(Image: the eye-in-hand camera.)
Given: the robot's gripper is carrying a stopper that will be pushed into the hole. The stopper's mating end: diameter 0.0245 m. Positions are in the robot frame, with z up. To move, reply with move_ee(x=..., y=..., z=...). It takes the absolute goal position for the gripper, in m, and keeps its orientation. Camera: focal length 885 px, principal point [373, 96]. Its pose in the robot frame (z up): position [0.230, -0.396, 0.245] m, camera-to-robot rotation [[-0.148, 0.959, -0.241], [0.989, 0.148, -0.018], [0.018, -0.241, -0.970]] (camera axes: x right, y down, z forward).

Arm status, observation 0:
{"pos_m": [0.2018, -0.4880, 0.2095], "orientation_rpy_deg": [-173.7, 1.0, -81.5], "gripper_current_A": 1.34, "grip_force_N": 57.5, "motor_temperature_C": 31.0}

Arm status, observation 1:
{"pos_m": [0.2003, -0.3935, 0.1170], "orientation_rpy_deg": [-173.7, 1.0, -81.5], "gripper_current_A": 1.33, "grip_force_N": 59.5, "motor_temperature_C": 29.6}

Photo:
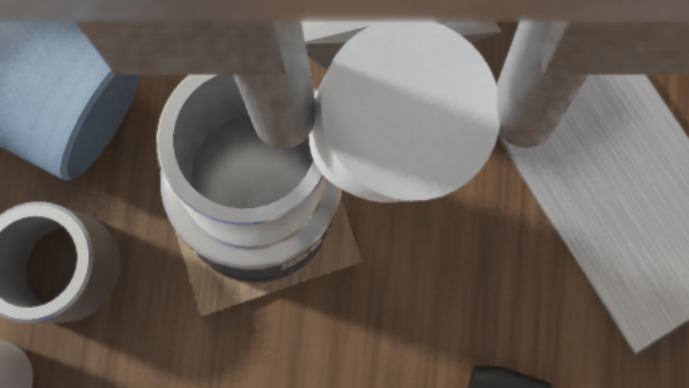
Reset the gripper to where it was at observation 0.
move_ee(x=0.2018, y=-0.4880, z=0.2095)
